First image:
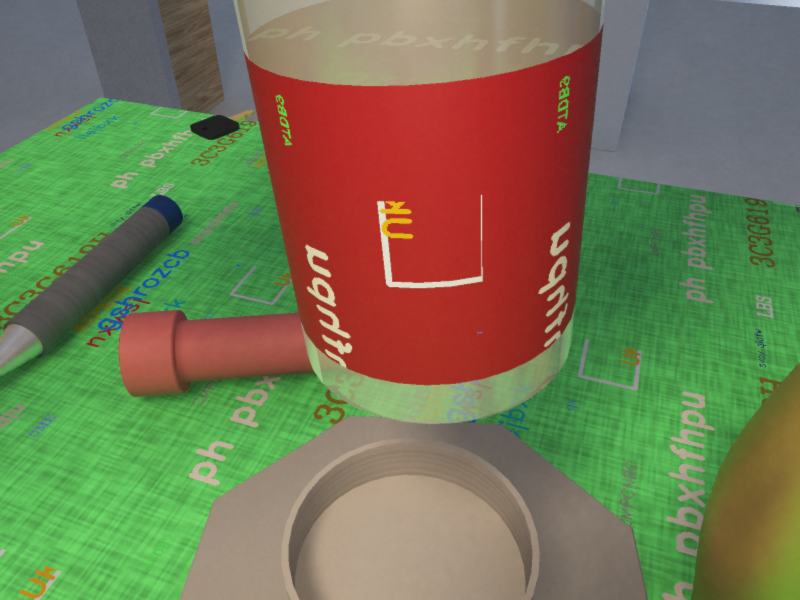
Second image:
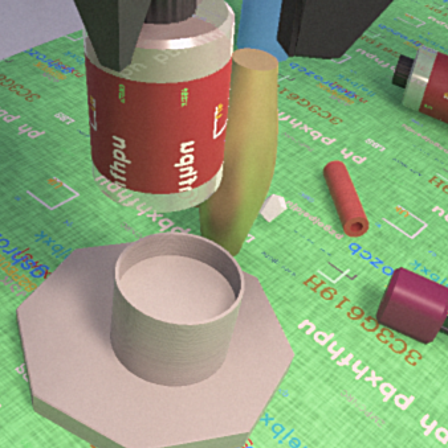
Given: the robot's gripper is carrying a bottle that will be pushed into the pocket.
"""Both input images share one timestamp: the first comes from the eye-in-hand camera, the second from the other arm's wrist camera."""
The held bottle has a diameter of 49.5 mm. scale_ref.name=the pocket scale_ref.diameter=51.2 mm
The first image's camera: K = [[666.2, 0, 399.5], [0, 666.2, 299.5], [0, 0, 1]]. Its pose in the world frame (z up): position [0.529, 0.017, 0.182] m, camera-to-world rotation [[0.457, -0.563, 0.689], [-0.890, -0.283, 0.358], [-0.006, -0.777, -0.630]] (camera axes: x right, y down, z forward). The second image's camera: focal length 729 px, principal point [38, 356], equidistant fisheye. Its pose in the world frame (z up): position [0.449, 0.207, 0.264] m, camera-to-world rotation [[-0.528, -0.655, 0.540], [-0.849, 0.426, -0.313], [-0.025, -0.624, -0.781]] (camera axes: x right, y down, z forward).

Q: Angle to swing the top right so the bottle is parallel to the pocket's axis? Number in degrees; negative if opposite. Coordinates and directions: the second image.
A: 4
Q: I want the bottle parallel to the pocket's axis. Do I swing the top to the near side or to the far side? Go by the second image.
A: far side
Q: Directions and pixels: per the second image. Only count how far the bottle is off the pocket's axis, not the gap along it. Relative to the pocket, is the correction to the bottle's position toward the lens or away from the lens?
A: Toward the lens
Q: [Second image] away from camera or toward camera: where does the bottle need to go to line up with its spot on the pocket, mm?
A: toward camera, 10.5 mm
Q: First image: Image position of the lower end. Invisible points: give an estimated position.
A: [437, 334]
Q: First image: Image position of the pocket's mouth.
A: [410, 538]
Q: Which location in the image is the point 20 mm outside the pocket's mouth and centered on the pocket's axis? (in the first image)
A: [410, 481]
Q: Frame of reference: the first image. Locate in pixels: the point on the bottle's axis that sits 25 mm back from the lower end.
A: [431, 220]
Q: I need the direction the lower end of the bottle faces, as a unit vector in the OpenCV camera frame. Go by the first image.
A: [0.08, 0.80, 0.59]
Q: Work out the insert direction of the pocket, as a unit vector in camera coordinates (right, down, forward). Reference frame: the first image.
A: [0.01, 0.78, 0.63]
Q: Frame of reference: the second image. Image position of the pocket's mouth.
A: [180, 275]
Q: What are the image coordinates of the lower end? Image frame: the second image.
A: [156, 173]
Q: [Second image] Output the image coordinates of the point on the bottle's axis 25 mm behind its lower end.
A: [157, 120]
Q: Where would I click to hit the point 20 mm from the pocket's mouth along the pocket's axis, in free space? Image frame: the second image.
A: [186, 239]
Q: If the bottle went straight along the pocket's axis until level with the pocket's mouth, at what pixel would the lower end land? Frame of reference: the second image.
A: [148, 253]
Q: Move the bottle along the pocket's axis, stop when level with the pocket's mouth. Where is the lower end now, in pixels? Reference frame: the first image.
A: [432, 471]
